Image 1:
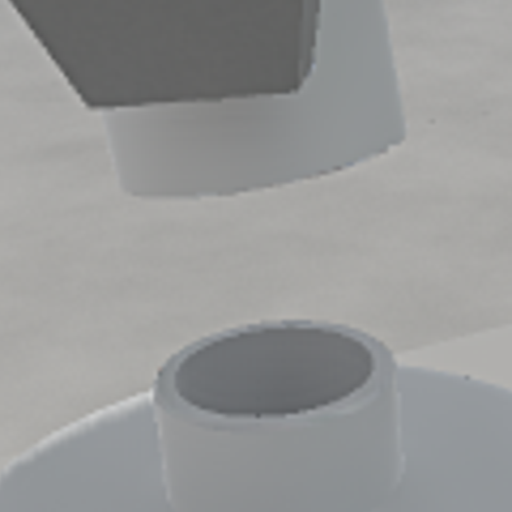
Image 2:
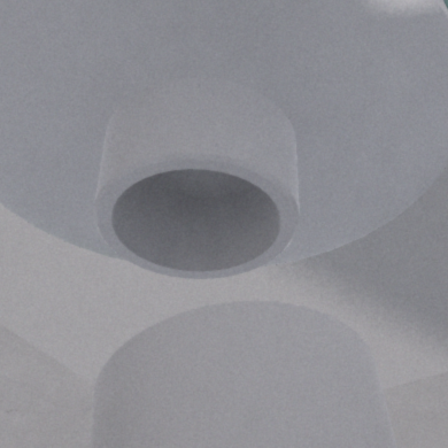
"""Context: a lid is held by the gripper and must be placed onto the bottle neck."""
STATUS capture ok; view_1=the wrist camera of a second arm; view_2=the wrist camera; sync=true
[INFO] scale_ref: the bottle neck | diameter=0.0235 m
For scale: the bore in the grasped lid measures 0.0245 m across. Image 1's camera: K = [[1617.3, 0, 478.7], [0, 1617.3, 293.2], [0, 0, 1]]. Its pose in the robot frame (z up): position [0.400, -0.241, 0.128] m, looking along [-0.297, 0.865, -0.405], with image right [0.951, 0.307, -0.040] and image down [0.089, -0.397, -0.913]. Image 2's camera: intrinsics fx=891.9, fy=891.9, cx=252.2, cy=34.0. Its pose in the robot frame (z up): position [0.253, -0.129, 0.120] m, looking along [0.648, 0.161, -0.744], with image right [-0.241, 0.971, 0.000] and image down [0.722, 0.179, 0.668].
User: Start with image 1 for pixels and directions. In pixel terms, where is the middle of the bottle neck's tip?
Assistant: (274, 369)
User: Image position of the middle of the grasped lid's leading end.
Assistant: (264, 158)
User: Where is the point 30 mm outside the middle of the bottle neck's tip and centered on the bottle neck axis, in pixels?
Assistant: (243, 68)
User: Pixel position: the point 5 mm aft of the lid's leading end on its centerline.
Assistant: (253, 106)
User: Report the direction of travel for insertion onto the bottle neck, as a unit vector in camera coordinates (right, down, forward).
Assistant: [0.04, 0.91, 0.40]
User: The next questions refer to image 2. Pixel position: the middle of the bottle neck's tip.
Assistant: (196, 223)
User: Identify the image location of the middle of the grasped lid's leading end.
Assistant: (236, 392)
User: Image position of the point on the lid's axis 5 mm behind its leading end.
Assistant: (241, 440)
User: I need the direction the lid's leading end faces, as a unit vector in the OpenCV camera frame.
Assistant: [-0.11, -0.56, 0.82]
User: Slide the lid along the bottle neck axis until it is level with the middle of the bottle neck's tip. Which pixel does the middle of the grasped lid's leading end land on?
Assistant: (238, 223)
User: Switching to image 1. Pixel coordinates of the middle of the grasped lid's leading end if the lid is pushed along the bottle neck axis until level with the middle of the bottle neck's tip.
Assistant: (283, 347)
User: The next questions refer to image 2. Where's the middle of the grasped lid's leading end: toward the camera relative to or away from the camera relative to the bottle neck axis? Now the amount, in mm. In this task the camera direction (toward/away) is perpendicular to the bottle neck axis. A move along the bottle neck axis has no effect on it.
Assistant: Toward, 0.3 mm
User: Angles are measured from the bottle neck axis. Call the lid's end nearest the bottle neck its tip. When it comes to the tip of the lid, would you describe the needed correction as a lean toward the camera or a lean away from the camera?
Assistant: Toward
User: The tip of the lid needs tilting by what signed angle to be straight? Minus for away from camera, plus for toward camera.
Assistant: +8°
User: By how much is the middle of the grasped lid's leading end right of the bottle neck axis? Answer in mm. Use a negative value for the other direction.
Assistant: 4.8
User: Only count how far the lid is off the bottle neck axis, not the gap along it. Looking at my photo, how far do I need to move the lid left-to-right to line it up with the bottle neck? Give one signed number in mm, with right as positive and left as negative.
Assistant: -4.8 mm
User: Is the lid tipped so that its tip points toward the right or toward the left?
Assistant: Its tip points toward the left.
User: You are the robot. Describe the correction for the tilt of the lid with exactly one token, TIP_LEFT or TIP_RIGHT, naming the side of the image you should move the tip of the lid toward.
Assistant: TIP_RIGHT
